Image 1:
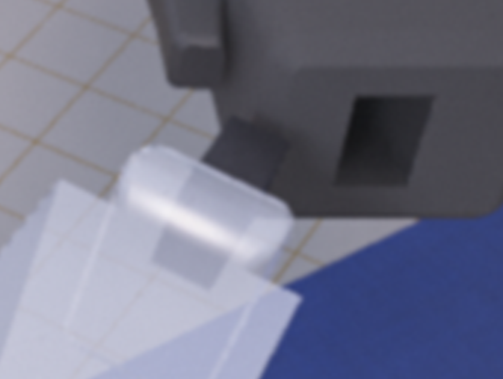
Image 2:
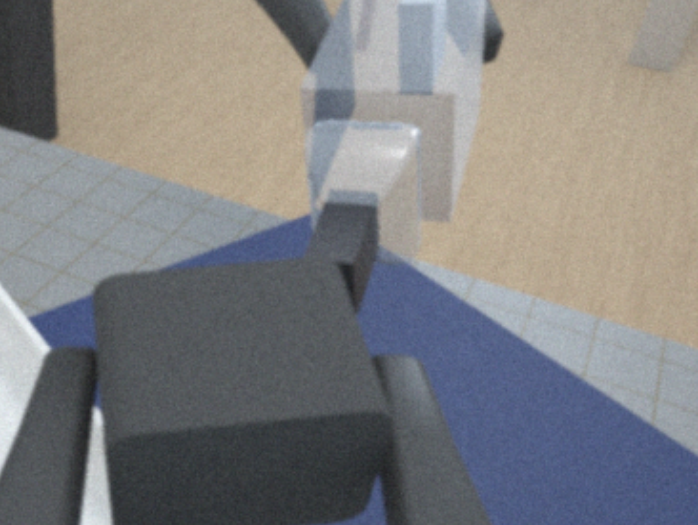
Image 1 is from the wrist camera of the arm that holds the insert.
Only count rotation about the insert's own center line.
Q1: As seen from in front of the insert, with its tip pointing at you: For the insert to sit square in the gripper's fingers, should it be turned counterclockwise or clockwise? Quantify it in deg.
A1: clockwise, 11°
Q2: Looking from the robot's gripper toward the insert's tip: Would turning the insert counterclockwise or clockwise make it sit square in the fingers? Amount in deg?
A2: counterclockwise, 11°
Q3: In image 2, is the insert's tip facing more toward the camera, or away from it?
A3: toward
